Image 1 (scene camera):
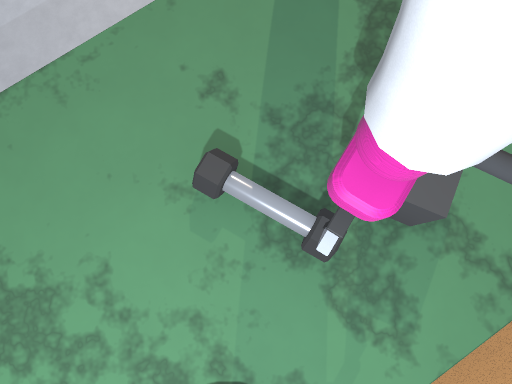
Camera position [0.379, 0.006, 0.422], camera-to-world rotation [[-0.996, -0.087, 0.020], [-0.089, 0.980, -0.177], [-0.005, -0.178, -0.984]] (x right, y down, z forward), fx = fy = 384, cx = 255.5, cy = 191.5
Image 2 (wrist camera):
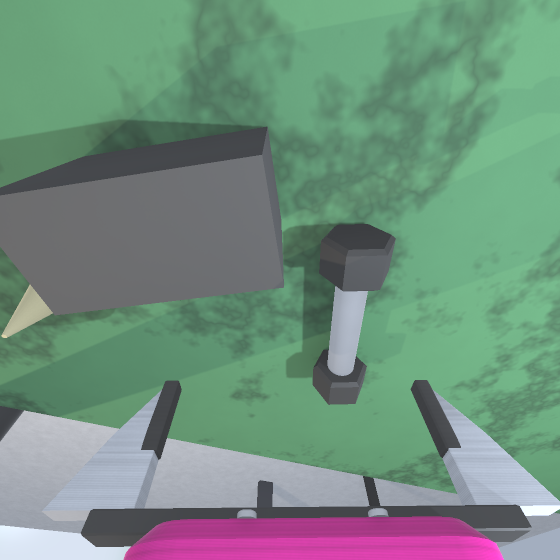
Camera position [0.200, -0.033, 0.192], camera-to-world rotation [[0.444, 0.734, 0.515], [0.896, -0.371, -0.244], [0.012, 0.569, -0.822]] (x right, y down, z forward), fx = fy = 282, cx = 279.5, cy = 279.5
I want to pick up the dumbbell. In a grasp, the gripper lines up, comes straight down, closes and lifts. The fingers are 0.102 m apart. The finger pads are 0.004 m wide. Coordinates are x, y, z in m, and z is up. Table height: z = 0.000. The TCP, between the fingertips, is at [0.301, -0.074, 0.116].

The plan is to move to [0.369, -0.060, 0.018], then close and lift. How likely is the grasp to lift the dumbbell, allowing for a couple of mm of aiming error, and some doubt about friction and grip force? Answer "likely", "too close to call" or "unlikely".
likely
